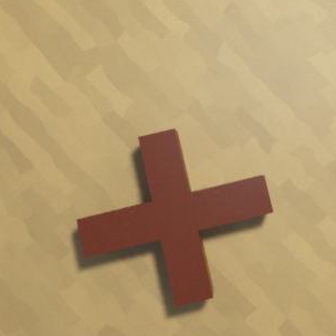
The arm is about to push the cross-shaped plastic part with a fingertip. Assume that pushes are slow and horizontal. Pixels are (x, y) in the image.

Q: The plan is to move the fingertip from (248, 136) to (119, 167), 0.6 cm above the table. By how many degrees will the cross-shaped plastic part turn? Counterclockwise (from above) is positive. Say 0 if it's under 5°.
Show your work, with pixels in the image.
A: In the image, it goes mostly left.
The center of mass is at (176, 214).
The push's line passes above the center of mass.
Pushing left, above the center of mass, turns it counterclockwise.
Answer: 44
